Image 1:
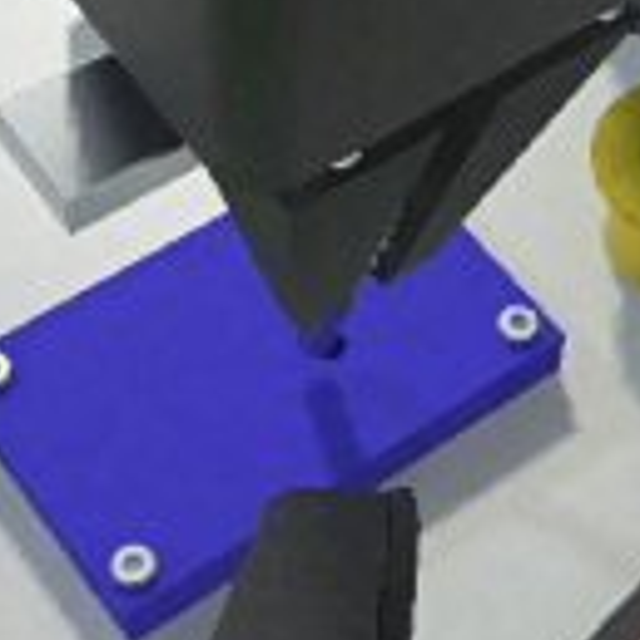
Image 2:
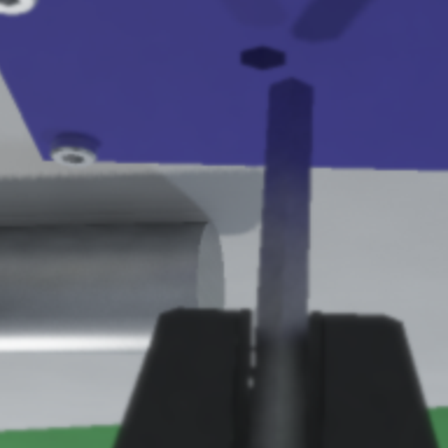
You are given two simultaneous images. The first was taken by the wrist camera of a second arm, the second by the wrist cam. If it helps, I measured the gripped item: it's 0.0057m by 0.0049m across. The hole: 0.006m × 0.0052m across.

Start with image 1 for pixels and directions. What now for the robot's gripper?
Tilt the gripped item's rear end 10 degrees left and 15 degrees away from the camera, pivoting on its tip. Shift the gripped item 2.4 mm right and 2.5 mm away from the camera. Then guide it straight in.
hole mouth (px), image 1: (329, 345)
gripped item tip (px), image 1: (314, 343)
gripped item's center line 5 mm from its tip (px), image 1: (319, 333)
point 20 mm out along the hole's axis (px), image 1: (326, 274)
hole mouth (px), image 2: (262, 58)
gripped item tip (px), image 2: (291, 92)
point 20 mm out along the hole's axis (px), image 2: (256, 221)
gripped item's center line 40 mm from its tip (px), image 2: (277, 411)
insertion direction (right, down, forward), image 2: [0.05, -0.94, 0.35]
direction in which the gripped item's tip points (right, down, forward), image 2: [0.07, -0.79, 0.61]
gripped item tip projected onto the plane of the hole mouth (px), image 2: (292, 55)
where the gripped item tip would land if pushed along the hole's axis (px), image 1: (315, 359)
